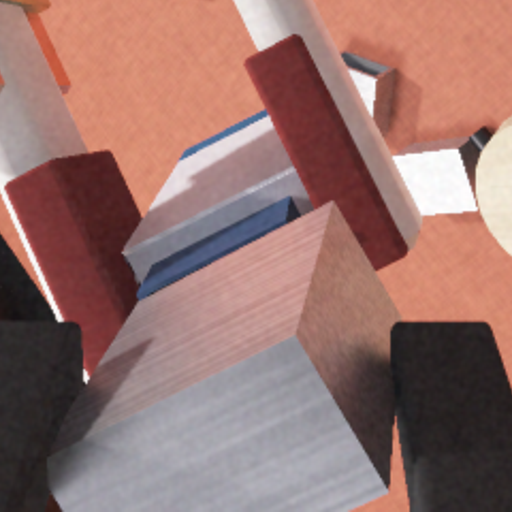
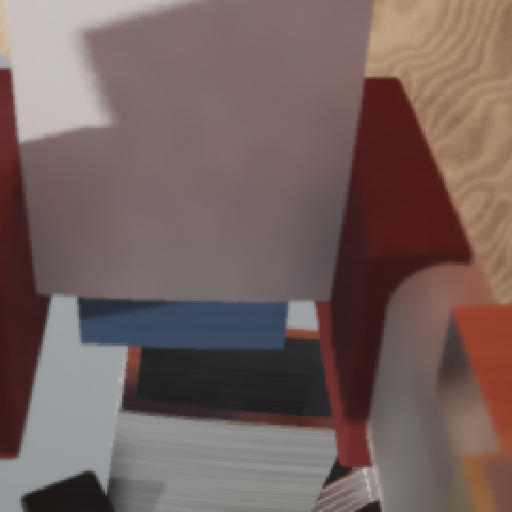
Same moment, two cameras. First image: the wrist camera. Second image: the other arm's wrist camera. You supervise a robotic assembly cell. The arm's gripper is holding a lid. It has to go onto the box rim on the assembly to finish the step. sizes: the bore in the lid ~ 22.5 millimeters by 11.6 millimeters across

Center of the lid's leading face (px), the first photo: (268, 307)
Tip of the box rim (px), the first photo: (230, 294)
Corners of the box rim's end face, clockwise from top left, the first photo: (136, 294), (285, 220), (324, 293), (175, 366)
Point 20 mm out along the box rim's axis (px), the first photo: (209, 363)
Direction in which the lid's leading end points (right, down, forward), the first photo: [0.14, -0.15, 0.98]
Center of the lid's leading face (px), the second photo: (235, 370)
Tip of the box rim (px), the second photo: (182, 310)
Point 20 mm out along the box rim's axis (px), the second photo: (180, 410)
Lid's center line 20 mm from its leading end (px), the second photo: (212, 454)
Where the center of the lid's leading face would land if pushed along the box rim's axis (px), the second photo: (240, 310)
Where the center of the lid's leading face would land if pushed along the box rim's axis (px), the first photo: (274, 273)
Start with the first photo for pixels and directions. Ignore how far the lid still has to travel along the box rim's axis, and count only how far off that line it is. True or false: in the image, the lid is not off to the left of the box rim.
True
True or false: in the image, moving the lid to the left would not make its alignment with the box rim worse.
True
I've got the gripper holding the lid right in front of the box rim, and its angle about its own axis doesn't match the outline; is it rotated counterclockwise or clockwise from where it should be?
It's rotated 2° counterclockwise from where it should be.
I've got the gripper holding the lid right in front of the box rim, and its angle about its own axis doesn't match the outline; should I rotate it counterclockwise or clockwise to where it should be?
Rotate it 2° clockwise.
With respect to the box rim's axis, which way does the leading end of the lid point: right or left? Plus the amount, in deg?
4° right
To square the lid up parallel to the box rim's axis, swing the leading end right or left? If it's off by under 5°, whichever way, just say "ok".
ok
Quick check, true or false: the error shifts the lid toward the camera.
True
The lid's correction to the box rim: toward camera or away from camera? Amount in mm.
Away from camera, 4.0 mm.
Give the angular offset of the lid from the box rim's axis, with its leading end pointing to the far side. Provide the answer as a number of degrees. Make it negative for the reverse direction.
-4
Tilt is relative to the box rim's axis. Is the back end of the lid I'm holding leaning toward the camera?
No.
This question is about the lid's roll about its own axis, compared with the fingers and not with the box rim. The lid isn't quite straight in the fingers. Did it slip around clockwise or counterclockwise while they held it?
It slipped around counterclockwise, 30 degrees.
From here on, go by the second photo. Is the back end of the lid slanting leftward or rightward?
It slants leftward.
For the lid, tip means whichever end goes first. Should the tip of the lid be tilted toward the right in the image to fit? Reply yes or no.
no
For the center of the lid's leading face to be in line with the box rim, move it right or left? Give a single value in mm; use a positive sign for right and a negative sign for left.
-6.3
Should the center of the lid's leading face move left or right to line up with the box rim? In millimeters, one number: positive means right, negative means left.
-6.3
